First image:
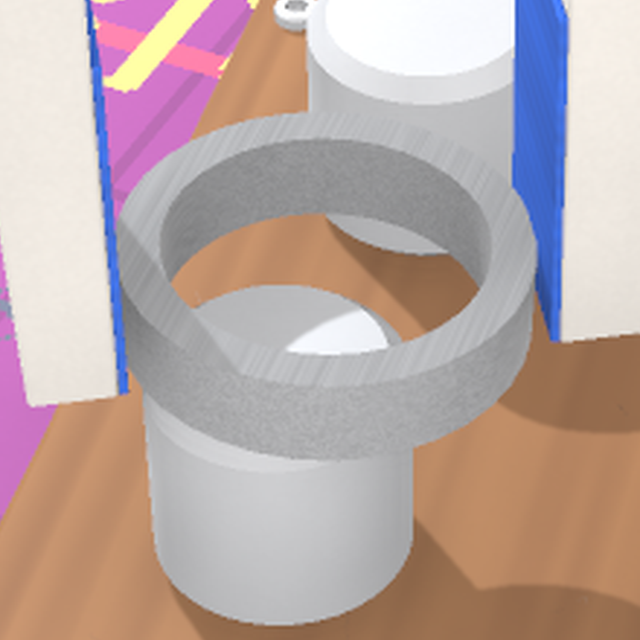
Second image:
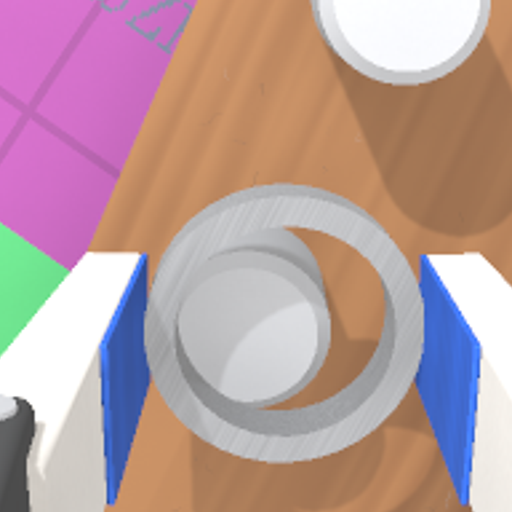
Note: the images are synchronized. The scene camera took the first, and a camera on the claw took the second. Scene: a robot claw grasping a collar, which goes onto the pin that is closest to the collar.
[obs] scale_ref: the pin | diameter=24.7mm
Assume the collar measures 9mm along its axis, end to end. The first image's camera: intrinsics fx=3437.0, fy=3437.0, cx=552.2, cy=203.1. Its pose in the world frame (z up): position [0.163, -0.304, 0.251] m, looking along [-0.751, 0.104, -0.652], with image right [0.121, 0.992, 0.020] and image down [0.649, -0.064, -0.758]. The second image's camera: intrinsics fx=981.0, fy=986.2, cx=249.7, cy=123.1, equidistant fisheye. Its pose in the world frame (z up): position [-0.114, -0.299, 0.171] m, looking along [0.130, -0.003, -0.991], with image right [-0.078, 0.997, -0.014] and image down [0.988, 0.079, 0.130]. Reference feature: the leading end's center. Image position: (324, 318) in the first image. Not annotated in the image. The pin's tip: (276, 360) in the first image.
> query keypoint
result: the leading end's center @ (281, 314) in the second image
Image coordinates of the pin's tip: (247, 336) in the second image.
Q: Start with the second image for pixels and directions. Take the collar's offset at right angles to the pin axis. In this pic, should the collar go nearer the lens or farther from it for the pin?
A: Farther
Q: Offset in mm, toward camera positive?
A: 3.7 mm
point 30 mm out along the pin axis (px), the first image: (265, 104)
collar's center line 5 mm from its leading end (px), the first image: (325, 277)
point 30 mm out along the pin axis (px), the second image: (242, 423)
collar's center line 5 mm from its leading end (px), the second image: (283, 325)
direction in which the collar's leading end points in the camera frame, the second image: [-0.03, -0.12, 0.99]
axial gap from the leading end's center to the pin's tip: 1.0 mm
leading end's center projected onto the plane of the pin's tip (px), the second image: (281, 312)
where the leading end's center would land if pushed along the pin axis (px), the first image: (325, 326)
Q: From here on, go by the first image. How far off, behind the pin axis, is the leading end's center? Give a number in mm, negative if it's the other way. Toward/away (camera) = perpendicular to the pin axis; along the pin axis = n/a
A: 4.3
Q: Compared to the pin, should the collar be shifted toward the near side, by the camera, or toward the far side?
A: Toward the near side, 4.3 mm.
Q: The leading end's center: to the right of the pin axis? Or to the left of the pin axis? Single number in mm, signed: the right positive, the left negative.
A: 4.5
